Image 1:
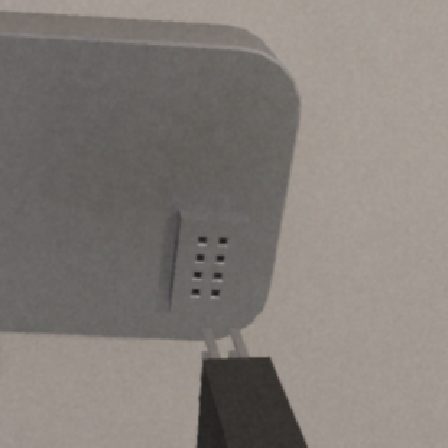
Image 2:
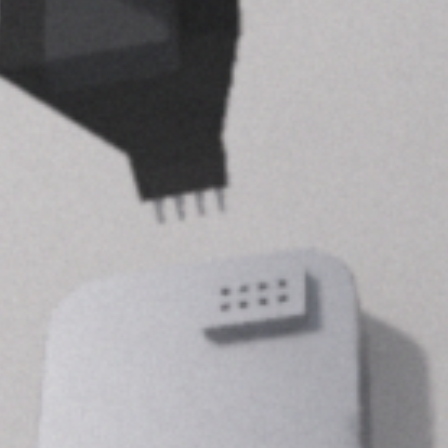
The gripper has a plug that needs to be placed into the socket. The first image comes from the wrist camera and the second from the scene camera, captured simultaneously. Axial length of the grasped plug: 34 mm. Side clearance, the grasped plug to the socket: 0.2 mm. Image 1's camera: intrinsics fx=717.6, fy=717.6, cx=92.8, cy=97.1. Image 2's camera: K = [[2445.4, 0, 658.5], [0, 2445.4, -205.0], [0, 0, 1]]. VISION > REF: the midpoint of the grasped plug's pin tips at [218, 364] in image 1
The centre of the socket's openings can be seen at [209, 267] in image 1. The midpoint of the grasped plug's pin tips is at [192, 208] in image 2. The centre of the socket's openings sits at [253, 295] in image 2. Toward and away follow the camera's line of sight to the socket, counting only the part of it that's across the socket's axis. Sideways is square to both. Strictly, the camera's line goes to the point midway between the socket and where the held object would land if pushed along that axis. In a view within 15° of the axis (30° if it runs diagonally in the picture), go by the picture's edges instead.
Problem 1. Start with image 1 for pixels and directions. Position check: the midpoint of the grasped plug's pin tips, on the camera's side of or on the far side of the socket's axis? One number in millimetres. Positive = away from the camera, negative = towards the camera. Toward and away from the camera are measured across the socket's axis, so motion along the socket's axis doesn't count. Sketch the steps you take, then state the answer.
Image 1: tip at [218, 364], socket at [209, 267]
Image 2: tip at [192, 208], socket at [253, 295]
Let g be the gap along the axis, d the offset away from image 1's camera, and s the offset to the right in image 1
s ≈ -2.4 mm
In image 1 it looks 12.1 mm out along the axis: 0.57 g + 0.82 d + 0.01 s = 12.1
In image 2 it looks -6.0 mm across the axis (right is positive): 0.99 d - 0.12 s = -6.0
Solving: g = 30.4 mm, d = -6.4 mm
Answer: -6.4
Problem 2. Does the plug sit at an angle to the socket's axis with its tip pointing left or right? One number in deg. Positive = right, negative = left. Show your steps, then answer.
Tip at [218, 364]
10 mm back along its center line: [236, 424]
If it were straight, that would be at [232, 424]
The difference has a component of 4.2 px right
At about 8.57 px/mm, that's 4.2 / 8.57 = 0.5 mm
Its rear end leans asin(0.5 / 10) = 3° that way, so its tip points left
Answer: -3
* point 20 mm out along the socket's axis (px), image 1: [230, 345]
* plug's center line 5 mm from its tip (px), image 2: [186, 188]
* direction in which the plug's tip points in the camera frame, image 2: [0.07, 0.79, 0.61]
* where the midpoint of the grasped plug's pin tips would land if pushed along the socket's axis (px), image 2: [224, 318]
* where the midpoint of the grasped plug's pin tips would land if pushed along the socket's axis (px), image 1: [187, 240]
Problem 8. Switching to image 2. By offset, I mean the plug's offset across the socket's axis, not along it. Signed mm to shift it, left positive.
-6.0 mm
